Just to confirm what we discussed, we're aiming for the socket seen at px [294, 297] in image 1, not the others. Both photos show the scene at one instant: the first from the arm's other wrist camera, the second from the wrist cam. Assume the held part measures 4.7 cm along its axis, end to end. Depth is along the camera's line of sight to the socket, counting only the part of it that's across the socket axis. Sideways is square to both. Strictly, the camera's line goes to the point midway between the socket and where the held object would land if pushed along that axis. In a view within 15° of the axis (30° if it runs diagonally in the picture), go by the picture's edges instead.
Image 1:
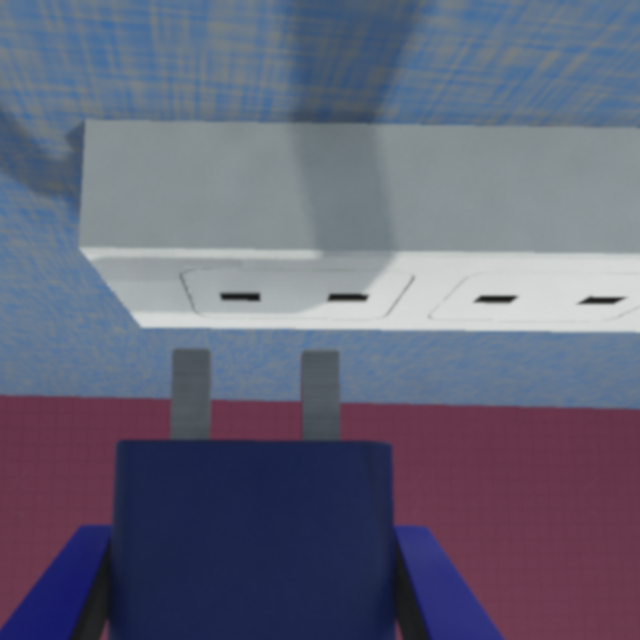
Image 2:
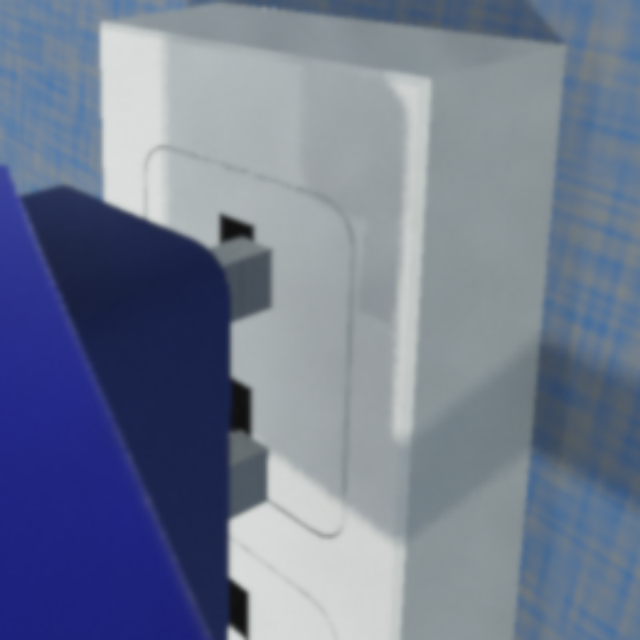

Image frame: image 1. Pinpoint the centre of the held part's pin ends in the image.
x=256, y=350
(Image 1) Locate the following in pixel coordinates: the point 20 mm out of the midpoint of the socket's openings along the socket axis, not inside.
x=294, y=394
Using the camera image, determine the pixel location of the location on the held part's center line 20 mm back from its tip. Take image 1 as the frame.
x=255, y=466
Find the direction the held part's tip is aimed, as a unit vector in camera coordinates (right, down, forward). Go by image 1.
[0.01, -0.99, 0.15]
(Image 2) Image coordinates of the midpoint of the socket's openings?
x=235, y=330
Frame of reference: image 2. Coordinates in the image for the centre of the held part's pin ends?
x=258, y=369
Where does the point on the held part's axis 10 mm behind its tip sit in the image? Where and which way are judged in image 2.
x=185, y=400
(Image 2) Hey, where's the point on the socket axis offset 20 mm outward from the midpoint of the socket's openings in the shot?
x=111, y=377
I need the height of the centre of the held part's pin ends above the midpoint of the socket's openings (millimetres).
15
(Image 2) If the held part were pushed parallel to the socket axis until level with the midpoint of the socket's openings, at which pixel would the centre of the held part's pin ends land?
x=355, y=330
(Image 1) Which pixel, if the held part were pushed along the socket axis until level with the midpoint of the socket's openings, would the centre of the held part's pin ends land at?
x=257, y=268
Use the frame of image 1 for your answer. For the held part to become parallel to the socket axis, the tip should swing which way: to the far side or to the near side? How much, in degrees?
0.0°
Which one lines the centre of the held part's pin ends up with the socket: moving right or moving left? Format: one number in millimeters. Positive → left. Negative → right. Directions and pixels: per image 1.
-7
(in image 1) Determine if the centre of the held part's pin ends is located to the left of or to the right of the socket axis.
left
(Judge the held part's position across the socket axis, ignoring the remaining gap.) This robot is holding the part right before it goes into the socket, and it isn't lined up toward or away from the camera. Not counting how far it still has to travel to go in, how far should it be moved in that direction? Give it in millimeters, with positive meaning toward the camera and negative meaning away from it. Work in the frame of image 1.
-18 mm
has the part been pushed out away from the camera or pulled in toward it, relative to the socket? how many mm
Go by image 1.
pulled in toward the camera, 18 mm
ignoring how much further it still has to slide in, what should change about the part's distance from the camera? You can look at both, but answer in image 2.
make it farther
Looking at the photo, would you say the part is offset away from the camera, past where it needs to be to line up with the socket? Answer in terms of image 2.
No
